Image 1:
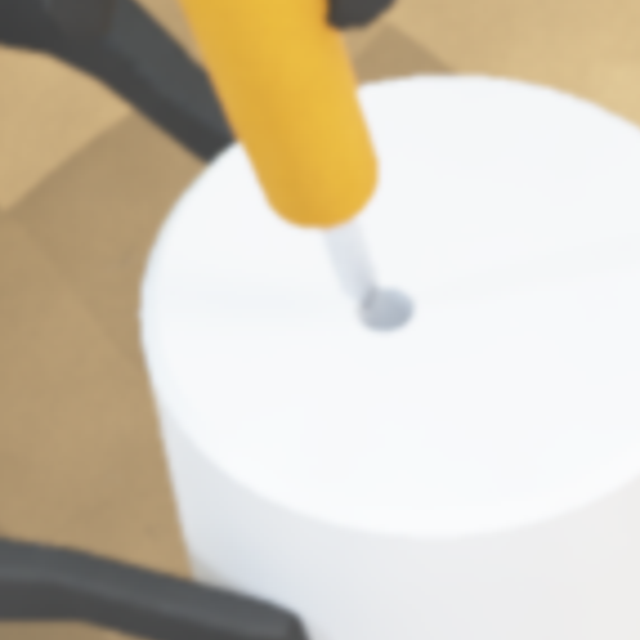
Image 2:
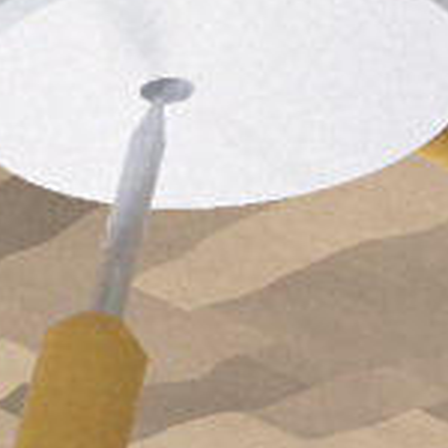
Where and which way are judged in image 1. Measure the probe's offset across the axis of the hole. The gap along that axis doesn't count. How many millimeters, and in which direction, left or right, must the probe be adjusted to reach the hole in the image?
1.1 mm, right
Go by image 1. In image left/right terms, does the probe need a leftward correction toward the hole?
No
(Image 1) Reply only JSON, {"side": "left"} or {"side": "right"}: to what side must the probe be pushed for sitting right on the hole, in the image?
{"side": "right"}
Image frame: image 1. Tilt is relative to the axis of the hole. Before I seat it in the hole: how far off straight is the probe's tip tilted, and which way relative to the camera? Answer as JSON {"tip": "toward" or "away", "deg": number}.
{"tip": "away", "deg": 15}
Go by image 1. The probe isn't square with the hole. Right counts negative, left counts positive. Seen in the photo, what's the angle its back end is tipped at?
6°
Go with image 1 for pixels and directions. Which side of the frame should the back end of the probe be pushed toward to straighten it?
Right
